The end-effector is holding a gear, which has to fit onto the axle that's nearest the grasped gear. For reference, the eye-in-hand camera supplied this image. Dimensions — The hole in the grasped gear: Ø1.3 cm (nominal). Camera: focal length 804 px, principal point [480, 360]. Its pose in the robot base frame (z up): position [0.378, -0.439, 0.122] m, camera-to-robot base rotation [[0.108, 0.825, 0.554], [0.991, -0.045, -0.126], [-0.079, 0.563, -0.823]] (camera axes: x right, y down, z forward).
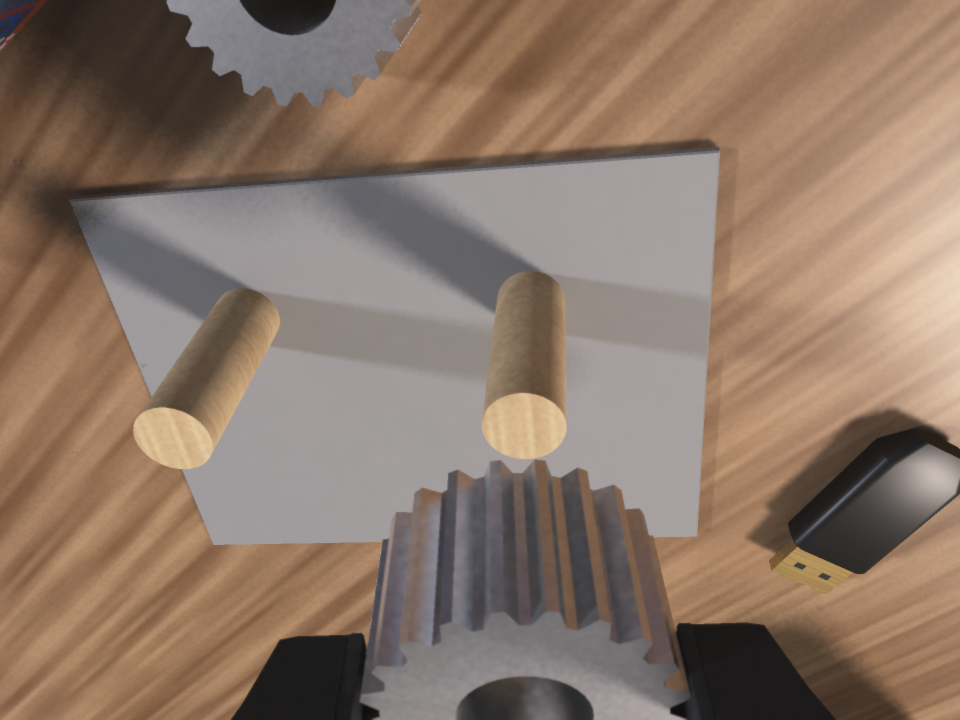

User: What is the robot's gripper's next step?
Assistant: Tilt the gear's back end 4 deg to the left, pivoting on its leading end. Move the gear 1 mm toward the viewer. Then guide it straight on.
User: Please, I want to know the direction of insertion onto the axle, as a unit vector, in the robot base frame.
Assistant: [0.00, 0.00, -1.00]
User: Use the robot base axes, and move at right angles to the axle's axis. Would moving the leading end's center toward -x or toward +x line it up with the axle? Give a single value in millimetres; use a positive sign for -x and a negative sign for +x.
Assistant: 1
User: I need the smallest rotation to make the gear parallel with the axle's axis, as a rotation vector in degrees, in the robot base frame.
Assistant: [4, 0, 0]
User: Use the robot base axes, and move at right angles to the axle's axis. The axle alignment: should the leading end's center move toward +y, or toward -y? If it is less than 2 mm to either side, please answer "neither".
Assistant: neither
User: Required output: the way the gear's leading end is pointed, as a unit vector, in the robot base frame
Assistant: [0.00, -0.07, -1.00]
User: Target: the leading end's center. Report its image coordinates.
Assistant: [517, 562]
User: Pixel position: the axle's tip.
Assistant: [524, 427]
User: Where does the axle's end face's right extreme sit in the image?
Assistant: [566, 429]
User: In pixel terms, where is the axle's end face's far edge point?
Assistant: [522, 458]
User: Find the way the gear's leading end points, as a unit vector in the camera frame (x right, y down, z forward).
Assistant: [0.00, -0.56, 0.83]
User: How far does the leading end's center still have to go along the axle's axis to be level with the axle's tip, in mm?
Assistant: 23 mm
